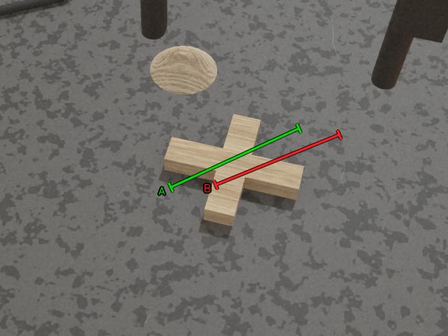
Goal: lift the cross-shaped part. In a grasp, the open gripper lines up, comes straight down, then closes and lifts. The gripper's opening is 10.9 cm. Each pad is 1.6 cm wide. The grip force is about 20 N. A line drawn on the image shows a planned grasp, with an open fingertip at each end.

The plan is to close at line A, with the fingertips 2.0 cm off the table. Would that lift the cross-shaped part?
No
